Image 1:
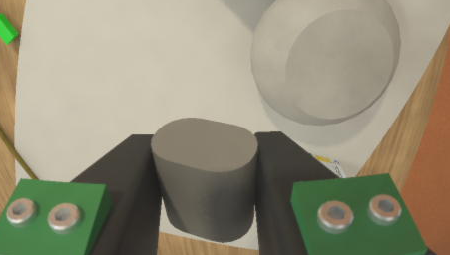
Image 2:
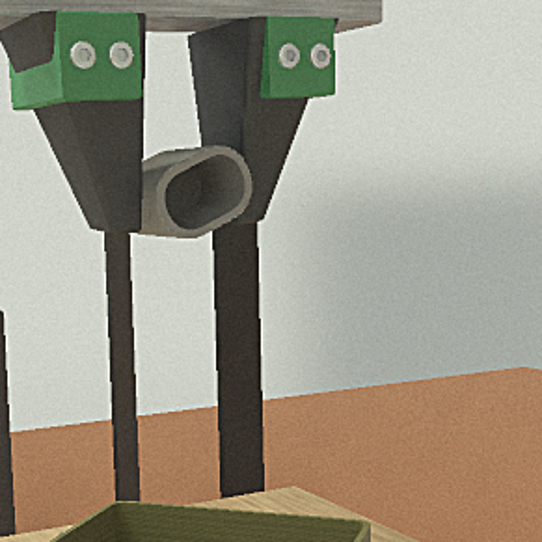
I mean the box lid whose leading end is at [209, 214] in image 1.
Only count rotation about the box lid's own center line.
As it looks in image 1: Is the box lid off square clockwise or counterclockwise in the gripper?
Clockwise
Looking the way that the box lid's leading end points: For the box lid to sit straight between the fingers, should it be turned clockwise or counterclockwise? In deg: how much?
Counterclockwise, 22.0 deg
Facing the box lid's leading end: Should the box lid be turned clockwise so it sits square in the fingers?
Yes
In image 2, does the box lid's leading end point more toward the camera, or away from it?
Toward
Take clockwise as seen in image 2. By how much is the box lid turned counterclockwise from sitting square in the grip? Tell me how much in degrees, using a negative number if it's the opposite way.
+22.0
